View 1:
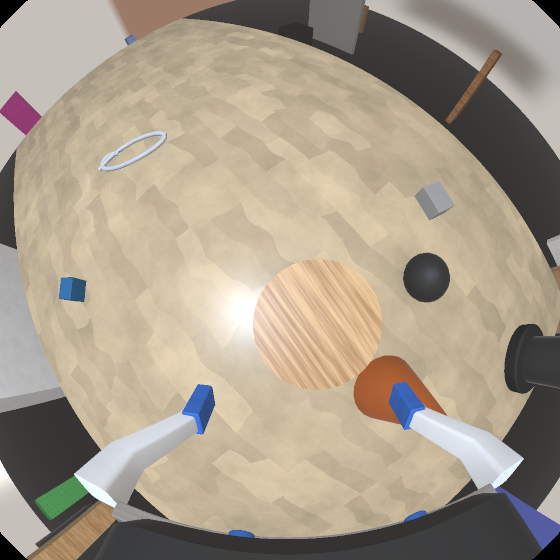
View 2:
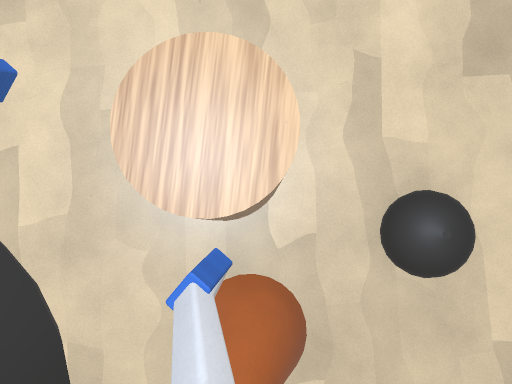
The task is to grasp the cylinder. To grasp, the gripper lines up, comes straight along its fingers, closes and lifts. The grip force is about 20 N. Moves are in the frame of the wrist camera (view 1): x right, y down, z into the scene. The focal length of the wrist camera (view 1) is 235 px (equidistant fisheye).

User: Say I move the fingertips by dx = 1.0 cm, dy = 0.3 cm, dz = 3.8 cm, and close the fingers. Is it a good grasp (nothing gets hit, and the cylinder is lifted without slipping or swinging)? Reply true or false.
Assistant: false

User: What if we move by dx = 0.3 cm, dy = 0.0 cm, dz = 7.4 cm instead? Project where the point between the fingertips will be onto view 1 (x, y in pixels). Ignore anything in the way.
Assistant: [298, 352]

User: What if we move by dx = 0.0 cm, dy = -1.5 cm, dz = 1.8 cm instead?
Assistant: [302, 357]
